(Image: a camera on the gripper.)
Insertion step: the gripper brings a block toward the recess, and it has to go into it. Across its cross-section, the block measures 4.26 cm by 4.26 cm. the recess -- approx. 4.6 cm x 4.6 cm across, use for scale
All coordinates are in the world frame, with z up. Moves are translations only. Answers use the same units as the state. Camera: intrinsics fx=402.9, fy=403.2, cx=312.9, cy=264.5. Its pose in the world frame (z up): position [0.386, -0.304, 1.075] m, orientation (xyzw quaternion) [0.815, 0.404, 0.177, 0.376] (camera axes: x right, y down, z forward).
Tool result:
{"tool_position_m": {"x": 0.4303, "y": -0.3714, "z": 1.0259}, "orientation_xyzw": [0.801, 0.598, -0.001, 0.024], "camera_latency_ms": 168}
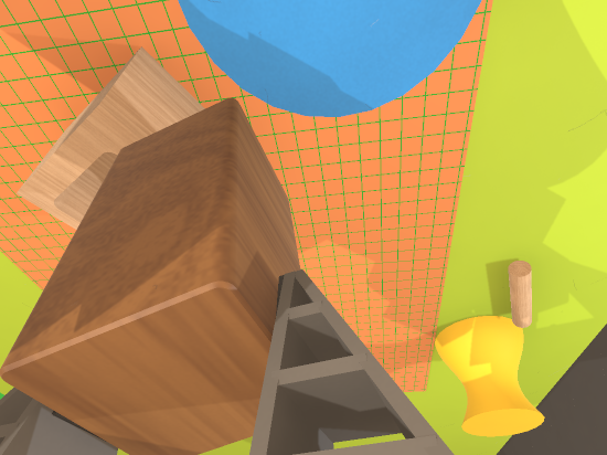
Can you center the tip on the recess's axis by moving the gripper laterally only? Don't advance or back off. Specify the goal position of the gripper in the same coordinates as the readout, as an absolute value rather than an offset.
{"x": 0.4279, "y": -0.4288, "z": 1.0259}
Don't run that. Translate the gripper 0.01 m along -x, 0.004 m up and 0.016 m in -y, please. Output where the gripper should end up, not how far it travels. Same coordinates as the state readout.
{"x": 0.4203, "y": -0.3874, "z": 1.0299}
